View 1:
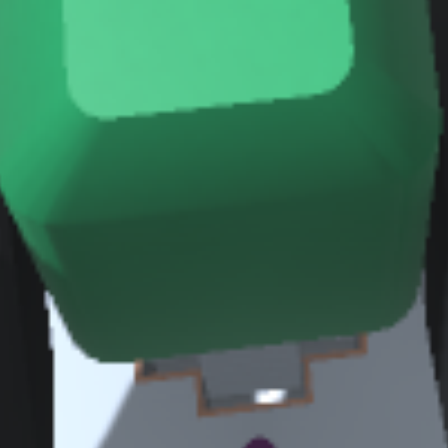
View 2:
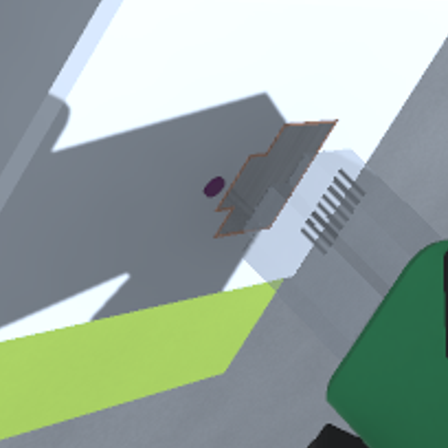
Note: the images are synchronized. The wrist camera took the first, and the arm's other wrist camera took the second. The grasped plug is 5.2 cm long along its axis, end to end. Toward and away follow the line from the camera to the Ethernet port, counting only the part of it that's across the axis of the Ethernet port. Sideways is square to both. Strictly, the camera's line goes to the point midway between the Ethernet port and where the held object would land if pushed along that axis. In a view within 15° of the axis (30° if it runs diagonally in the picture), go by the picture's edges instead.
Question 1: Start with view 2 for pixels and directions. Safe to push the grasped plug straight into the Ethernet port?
Yes. It's lined up and straight, so guide it straight in.
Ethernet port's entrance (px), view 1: (246, 294)
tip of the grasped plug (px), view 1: (246, 288)
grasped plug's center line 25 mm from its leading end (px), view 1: (231, 180)
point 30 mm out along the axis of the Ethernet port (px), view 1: (222, 163)
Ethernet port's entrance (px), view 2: (276, 177)
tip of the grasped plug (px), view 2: (294, 199)
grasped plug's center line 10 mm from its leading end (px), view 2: (367, 273)
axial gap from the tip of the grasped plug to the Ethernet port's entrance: 2.9 mm
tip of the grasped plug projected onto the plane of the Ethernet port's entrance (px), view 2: (274, 179)
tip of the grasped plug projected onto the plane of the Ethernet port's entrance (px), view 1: (248, 299)
